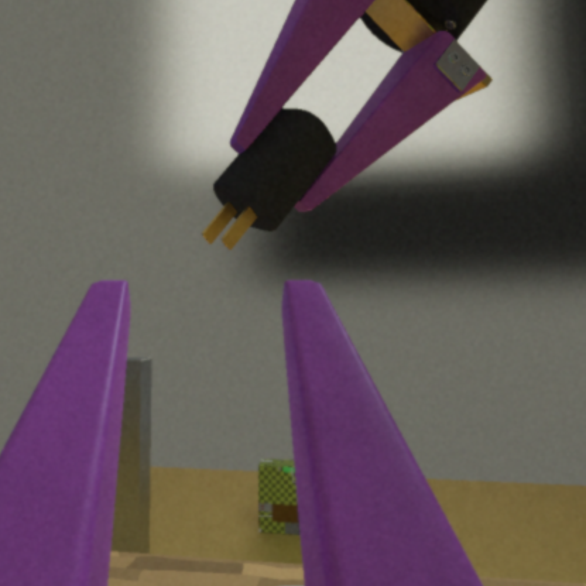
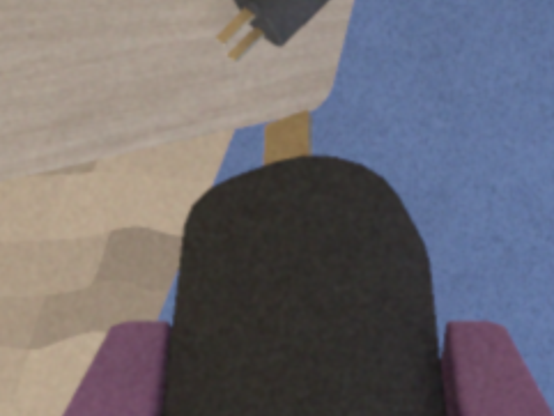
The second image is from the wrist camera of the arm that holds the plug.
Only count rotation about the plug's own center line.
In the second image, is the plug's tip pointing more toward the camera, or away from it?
away
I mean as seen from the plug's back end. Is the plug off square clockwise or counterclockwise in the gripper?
counterclockwise
